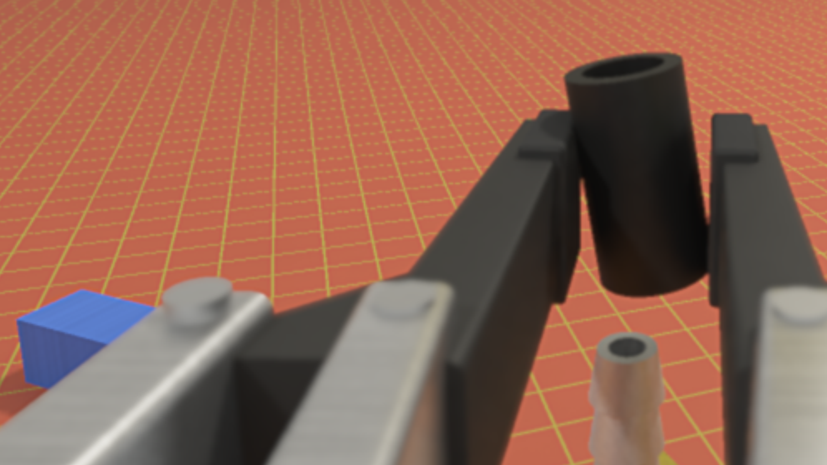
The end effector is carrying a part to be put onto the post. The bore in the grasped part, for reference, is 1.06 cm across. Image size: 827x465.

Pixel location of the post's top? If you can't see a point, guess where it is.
x=627, y=347
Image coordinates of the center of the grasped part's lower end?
x=657, y=271
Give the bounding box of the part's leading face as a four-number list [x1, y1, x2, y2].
[600, 247, 713, 299]
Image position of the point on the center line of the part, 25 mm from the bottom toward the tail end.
x=626, y=89
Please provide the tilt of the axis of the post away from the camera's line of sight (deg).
60°
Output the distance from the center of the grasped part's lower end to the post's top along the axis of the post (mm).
9.3 mm
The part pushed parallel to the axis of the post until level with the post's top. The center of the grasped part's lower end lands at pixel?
x=656, y=335
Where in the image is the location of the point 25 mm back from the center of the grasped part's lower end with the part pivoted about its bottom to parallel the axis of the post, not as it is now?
x=659, y=88
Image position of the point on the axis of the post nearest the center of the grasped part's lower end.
x=627, y=281
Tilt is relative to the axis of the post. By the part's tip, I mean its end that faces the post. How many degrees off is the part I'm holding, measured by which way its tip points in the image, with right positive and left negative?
9°
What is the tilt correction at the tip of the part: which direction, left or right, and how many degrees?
Left, 9°
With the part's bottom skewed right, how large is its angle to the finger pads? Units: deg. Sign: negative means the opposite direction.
9
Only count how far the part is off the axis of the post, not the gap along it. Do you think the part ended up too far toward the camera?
No
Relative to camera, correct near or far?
Near
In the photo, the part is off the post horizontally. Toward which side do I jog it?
The left side
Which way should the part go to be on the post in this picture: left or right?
left
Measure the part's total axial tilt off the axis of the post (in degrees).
10°
